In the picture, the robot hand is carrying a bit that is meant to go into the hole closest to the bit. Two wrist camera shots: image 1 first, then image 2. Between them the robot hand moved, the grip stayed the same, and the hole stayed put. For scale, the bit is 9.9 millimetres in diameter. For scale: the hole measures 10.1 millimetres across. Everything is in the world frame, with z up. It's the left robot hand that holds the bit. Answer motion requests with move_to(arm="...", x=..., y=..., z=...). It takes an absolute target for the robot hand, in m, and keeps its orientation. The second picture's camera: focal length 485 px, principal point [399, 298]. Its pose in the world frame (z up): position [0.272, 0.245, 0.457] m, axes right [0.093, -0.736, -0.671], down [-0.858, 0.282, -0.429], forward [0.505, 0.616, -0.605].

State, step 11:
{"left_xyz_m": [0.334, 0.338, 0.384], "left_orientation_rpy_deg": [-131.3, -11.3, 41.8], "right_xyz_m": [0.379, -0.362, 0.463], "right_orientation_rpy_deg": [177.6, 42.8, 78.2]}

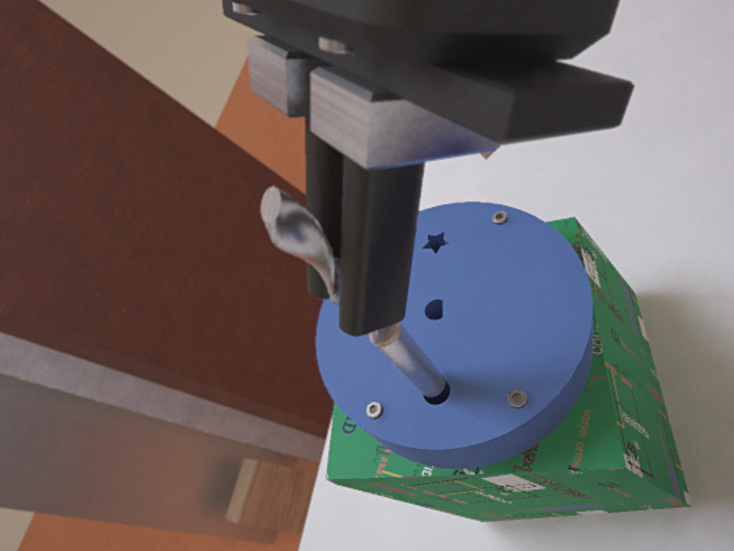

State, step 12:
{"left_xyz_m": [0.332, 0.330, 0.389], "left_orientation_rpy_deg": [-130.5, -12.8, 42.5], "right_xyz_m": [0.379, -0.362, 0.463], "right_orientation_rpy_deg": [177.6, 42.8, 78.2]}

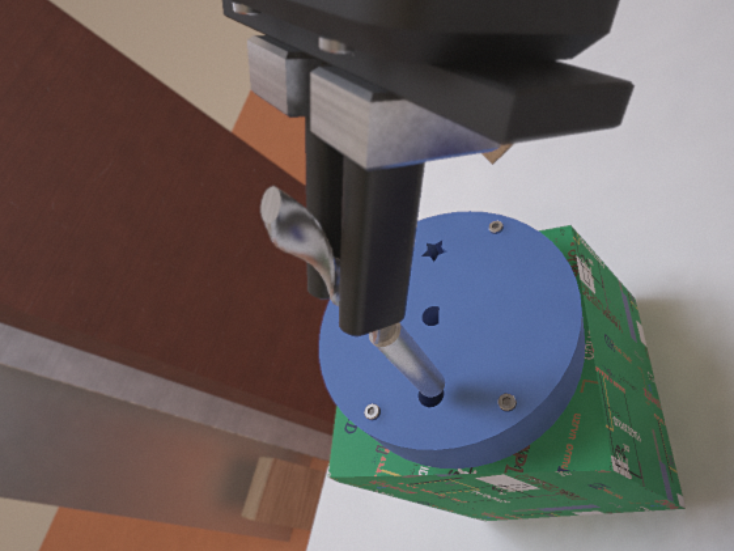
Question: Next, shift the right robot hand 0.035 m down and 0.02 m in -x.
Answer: move_to(arm="right", x=0.359, y=-0.362, z=0.428)
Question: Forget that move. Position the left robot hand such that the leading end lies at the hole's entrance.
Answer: move_to(arm="left", x=0.332, y=0.336, z=0.382)
